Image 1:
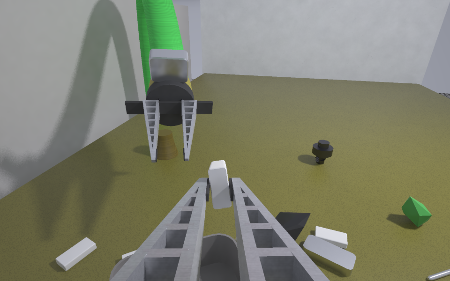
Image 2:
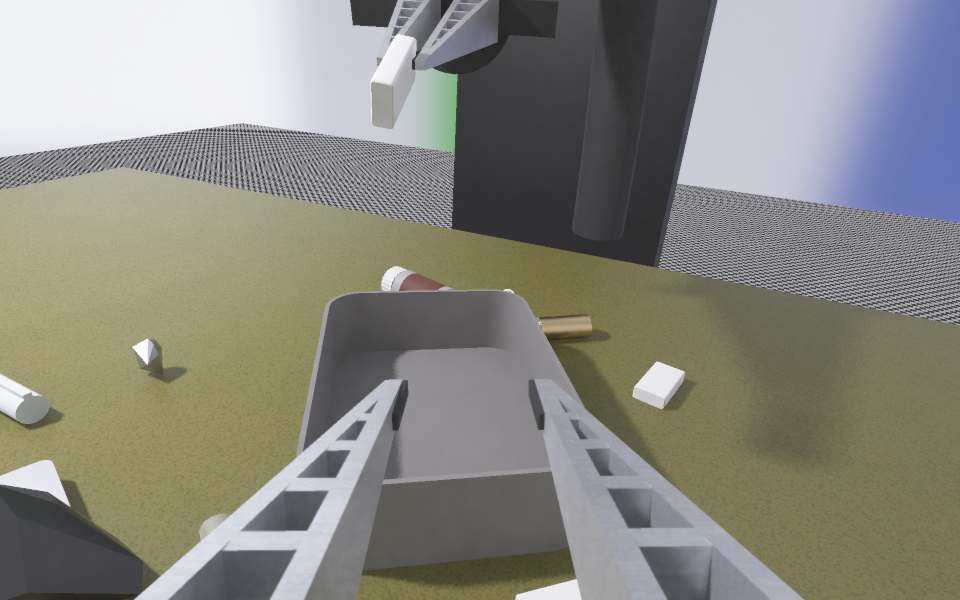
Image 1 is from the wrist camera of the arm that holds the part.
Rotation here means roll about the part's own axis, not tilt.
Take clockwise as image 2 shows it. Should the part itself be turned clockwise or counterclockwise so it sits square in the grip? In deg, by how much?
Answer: Counterclockwise, 7.9°
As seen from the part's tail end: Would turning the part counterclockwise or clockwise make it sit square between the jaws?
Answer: Clockwise
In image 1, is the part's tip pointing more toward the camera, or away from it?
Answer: Away
